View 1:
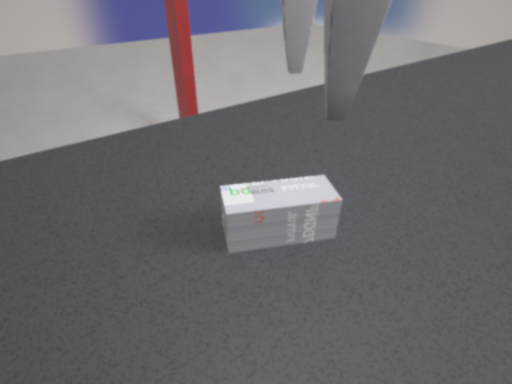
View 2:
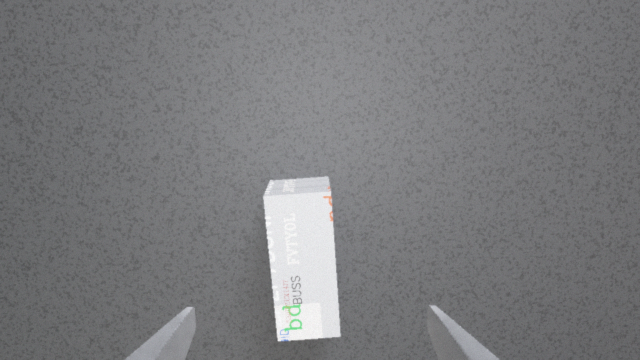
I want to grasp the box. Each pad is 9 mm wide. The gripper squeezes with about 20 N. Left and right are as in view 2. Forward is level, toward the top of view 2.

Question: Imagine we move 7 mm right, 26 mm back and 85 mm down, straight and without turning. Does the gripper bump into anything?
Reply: No

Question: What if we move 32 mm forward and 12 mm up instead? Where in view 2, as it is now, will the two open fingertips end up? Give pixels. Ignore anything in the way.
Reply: [178, 241] and [442, 241]

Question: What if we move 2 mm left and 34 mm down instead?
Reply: [211, 274] and [402, 273]

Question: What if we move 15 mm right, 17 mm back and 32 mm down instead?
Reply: [251, 314] and [440, 313]

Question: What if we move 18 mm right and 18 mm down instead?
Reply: [255, 292] and [463, 291]

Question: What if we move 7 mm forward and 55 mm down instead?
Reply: [225, 241] and [398, 241]

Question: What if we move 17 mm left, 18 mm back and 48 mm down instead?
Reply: [186, 299] and [361, 298]
